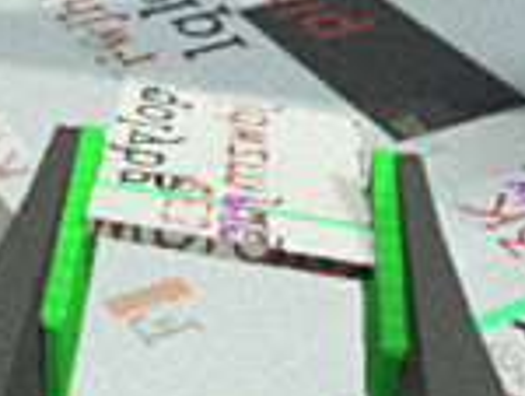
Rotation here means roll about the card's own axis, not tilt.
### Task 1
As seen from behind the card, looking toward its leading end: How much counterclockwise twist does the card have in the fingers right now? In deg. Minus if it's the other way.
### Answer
-5
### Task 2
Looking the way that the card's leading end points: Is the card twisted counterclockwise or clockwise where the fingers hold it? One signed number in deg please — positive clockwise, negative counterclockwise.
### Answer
5
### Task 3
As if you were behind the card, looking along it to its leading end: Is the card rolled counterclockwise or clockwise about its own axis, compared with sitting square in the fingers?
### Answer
Clockwise
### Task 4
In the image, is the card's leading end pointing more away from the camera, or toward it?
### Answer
Away
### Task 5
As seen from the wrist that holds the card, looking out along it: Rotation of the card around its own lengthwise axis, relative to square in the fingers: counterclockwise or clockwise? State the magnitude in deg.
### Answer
Clockwise, 5 deg
